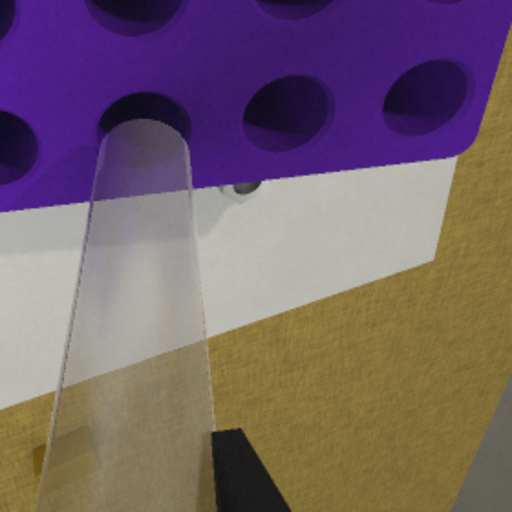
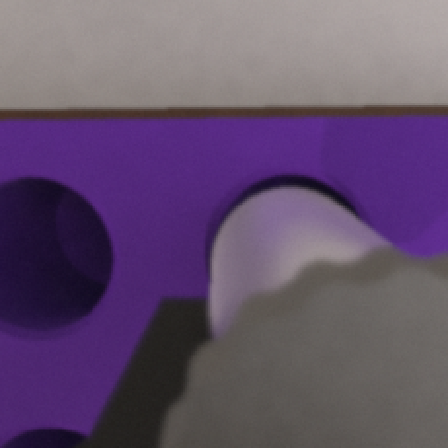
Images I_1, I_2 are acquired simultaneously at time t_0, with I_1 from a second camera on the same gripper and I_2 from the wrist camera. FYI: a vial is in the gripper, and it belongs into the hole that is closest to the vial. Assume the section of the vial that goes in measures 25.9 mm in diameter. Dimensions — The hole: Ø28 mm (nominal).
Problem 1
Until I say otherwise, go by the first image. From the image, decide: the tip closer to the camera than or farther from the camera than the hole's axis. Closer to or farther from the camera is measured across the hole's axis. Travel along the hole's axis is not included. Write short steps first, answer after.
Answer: Tip at (144, 155), hole at (142, 134)
Gap along the axis ≈ 11.5 mm
Pushed straight in, it lands at (138, 133)
Its miss has a component of 1.9 px closer to the camera
Scale that way ≈ 2.71 px/mm
Offset = 1.9 / 2.71 = 0.7 mm
Final answer: closer
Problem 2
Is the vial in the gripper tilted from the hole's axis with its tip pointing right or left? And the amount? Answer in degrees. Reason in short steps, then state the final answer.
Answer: Tip at (144, 155)
50 mm back along its center line: (137, 303)
If it were straight, that would be at (184, 301)
The difference has a component of 45.2 px left
At about 5.02 px/mm, that's 45.2 / 5.02 = 9.0 mm
Its rear end leans asin(9.0 / 50) = 10° that way, so its tip points right
Final answer: right, 10 deg
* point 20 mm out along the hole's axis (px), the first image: (153, 174)
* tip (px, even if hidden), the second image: (290, 264)
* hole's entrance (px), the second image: (291, 253)
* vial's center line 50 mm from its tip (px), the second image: (315, 316)
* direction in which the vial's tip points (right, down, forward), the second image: [-0.18, -0.20, 0.96]
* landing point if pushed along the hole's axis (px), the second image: (298, 256)
